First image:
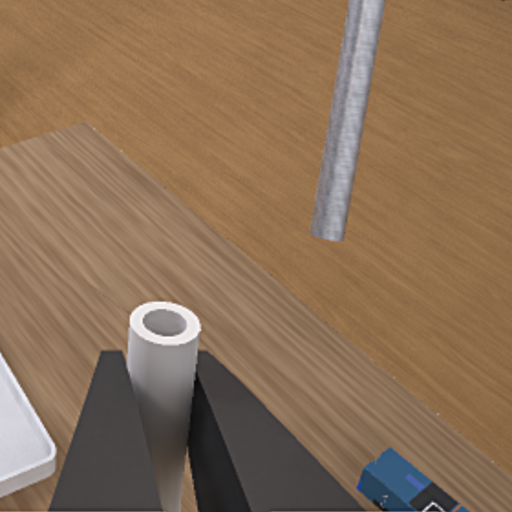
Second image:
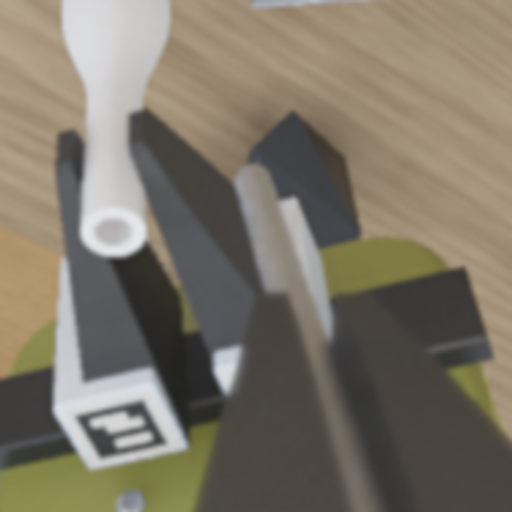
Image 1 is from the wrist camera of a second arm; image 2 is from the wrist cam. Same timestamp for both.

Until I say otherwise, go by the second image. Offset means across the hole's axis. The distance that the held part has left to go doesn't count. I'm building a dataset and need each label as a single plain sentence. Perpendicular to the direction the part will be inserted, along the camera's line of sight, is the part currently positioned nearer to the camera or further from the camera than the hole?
It is positioned nearer to the camera.

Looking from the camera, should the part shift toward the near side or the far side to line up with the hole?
Far side

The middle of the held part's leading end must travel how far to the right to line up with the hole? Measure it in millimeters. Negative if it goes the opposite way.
-20

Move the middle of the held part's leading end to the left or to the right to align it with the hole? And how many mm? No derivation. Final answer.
20 mm left

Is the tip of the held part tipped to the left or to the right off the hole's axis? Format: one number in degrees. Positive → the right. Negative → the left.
-2

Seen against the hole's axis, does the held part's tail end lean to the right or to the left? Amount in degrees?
2° right

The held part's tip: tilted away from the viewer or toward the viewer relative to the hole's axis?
away

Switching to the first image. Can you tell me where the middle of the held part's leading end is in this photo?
(326, 236)

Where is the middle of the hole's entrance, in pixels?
(164, 322)

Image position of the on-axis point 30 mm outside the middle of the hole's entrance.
(183, 114)

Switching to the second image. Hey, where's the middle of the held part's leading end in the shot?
(253, 180)

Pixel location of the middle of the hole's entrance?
(113, 232)

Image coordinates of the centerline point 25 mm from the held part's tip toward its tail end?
(278, 261)

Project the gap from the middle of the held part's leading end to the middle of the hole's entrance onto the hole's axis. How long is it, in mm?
8 mm

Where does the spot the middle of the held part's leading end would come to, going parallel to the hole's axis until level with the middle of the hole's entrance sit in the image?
(248, 143)

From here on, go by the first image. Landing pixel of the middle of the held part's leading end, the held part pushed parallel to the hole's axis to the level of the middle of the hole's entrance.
(318, 282)
